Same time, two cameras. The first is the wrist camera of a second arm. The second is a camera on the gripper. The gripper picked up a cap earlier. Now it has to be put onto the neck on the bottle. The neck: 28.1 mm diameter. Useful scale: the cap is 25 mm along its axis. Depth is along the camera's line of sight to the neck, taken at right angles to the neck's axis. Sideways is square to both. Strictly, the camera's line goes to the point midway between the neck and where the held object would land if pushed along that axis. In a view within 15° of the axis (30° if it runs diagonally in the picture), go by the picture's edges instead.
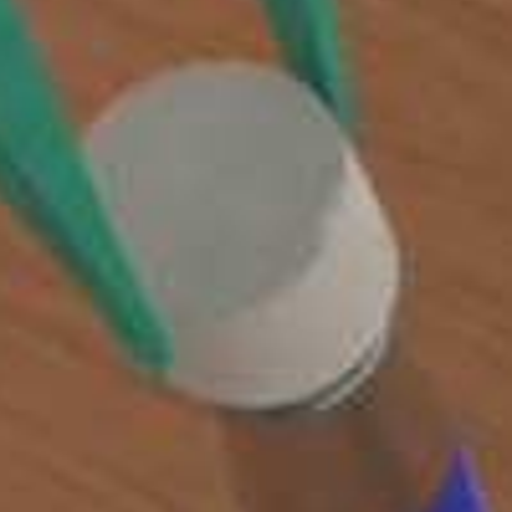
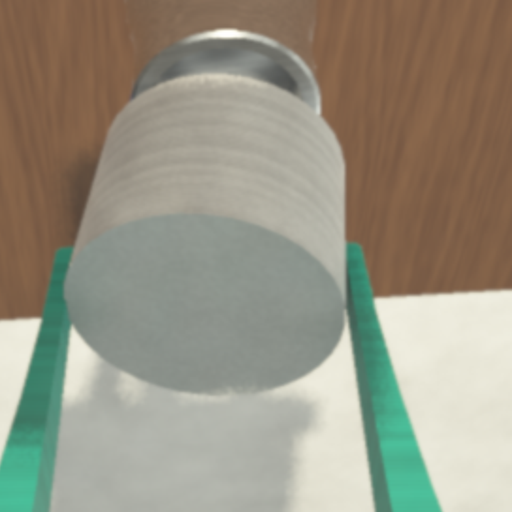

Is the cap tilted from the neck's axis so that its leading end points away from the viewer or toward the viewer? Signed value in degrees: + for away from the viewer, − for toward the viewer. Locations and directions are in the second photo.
-1
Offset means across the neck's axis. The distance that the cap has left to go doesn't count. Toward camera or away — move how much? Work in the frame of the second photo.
1.2 mm toward the camera.
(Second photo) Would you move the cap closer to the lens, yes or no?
Yes
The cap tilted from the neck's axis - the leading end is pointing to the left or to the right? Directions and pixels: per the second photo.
Right
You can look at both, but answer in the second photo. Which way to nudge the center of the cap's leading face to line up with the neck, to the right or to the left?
Right
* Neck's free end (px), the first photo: (281, 321)
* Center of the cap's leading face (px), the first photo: (267, 284)
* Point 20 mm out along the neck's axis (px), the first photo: (244, 237)
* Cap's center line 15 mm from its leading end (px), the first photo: (230, 229)
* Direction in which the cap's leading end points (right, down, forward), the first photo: [0.09, 0.37, 0.92]
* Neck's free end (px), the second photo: (225, 112)
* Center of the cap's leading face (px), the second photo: (223, 169)
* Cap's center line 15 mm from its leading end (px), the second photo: (212, 248)
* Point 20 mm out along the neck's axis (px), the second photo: (228, 207)
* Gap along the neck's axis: 11.1 mm
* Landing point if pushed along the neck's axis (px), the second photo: (221, 119)
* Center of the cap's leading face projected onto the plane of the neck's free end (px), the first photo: (286, 328)
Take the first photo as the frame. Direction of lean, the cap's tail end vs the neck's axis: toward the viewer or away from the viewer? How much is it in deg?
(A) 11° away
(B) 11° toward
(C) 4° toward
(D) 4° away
C
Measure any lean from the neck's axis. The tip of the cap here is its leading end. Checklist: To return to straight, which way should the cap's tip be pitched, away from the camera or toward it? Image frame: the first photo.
The tip should be pitched 4° toward the camera.
